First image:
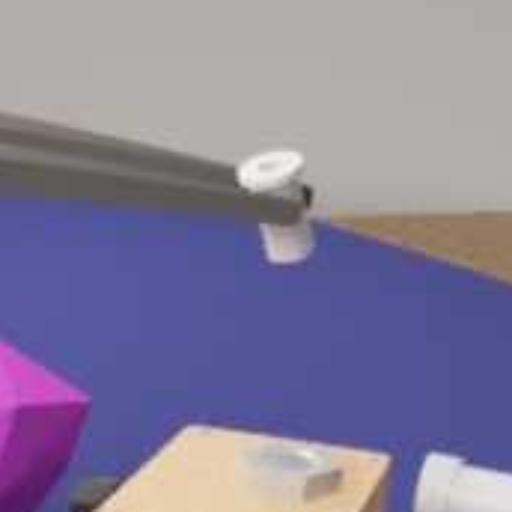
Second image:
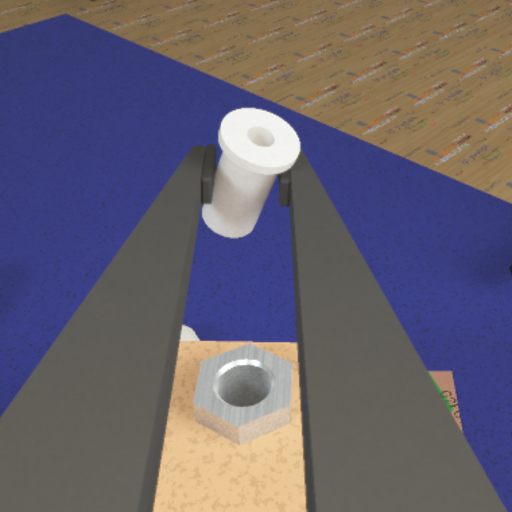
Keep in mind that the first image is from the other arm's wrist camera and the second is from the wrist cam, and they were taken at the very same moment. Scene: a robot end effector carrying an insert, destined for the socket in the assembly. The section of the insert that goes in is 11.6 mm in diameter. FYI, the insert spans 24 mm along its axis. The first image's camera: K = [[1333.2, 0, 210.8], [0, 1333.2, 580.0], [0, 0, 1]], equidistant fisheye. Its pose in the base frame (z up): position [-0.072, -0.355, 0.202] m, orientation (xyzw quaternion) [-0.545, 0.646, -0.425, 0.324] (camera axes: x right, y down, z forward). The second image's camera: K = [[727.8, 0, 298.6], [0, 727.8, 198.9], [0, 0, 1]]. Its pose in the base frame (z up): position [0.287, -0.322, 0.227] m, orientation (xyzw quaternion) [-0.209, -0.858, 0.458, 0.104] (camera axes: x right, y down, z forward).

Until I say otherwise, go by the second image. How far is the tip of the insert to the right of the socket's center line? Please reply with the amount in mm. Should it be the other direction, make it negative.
0
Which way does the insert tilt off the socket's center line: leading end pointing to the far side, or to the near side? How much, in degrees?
15° to the far side
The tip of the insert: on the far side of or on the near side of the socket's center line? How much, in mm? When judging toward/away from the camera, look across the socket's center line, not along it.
3 mm to the near side
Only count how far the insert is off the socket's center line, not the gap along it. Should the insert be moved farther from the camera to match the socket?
Yes
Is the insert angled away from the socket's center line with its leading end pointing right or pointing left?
Left
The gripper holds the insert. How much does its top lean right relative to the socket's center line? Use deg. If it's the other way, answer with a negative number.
18
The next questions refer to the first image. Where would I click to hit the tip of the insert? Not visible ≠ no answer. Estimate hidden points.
[291, 250]
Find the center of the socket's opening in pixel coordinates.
[290, 458]
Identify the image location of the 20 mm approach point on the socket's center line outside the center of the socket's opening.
[295, 385]
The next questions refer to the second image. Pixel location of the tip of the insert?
[228, 216]
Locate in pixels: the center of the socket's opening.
[244, 382]
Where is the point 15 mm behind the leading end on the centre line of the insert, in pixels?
[248, 167]
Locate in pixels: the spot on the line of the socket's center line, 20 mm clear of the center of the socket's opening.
[239, 325]
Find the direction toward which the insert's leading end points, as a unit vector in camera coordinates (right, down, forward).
[-0.32, 0.65, 0.69]
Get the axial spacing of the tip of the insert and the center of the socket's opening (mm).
55
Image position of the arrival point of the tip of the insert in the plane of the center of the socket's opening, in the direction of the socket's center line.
[243, 392]
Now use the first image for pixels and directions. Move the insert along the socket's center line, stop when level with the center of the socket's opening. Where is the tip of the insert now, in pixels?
[278, 457]
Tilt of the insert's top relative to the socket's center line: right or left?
Left
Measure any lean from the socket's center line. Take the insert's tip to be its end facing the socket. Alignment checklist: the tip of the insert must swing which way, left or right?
left
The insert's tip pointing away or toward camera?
away
